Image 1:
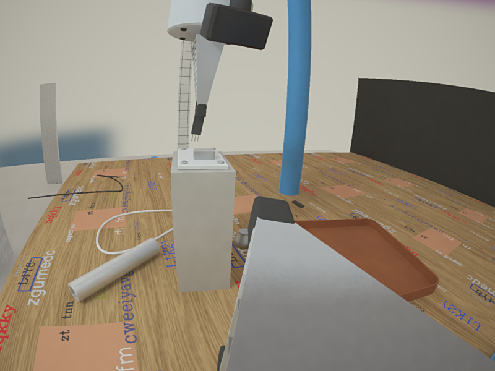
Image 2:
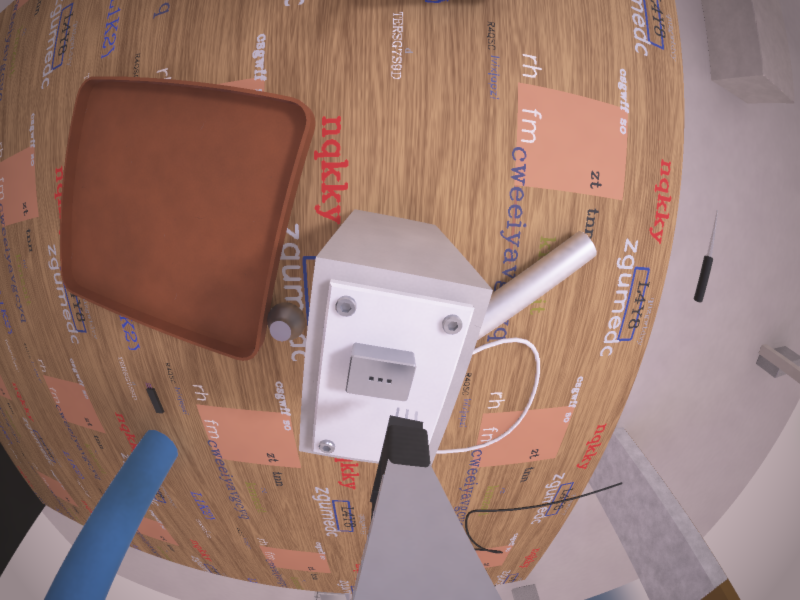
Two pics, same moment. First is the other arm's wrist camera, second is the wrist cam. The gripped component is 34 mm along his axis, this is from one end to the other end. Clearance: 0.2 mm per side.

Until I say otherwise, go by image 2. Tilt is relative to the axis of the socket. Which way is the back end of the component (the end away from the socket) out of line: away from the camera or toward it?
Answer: Toward it
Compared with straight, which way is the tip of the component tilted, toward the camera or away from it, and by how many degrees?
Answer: Away from the camera, 8.0°
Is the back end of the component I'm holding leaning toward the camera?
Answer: Yes.
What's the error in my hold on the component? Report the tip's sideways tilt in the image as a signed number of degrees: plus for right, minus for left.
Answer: 7.6°
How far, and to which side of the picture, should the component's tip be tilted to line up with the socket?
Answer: 7.6° to the left
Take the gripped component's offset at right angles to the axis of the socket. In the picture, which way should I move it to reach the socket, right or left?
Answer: left
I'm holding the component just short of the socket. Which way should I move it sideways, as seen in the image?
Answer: Left.
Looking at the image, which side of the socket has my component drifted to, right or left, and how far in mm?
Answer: Right, 7.1 mm
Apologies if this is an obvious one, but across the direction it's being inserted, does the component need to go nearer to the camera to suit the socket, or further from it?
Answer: nearer
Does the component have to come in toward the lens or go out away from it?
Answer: in
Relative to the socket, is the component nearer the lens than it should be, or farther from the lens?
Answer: Farther
